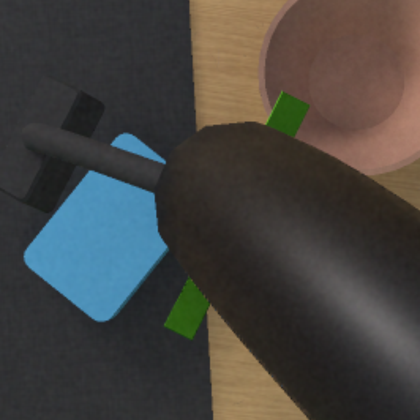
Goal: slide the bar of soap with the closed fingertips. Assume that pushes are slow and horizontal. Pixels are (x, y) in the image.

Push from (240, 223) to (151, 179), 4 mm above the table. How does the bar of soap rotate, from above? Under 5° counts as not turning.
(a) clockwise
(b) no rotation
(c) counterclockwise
c
